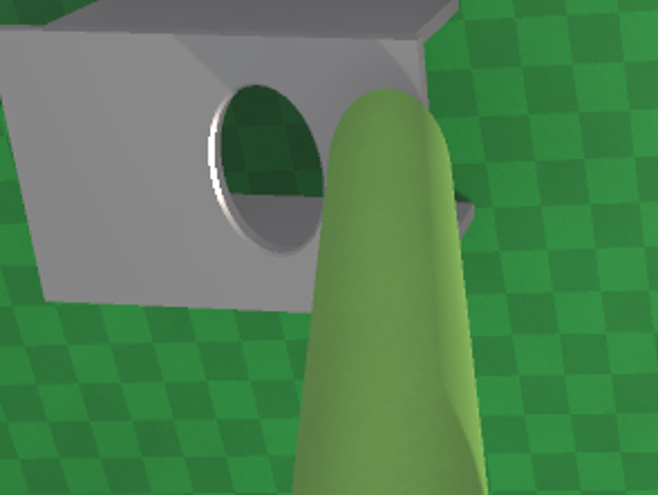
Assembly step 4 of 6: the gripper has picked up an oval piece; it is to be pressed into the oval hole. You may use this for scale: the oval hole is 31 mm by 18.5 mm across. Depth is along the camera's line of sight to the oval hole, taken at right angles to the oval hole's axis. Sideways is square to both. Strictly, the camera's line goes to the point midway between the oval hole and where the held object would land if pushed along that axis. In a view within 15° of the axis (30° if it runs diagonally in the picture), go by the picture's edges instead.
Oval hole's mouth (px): [267, 172]
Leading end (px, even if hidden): [391, 172]
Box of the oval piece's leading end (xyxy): [337, 92, 443, 249]
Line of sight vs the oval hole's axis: 39.4°
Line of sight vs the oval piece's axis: 30.3°
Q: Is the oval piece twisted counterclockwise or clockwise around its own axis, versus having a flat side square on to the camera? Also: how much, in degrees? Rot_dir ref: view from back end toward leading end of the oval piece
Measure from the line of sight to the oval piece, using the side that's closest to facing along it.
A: Counterclockwise, 5.4°
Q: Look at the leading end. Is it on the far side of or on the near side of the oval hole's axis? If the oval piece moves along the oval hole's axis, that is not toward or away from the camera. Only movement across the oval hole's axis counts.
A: Near side
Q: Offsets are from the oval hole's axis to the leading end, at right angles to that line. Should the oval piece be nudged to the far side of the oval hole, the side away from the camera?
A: Yes
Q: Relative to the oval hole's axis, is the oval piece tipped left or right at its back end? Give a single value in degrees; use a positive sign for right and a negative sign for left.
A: +18.0
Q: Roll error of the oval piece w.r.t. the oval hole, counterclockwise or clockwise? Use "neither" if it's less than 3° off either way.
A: neither
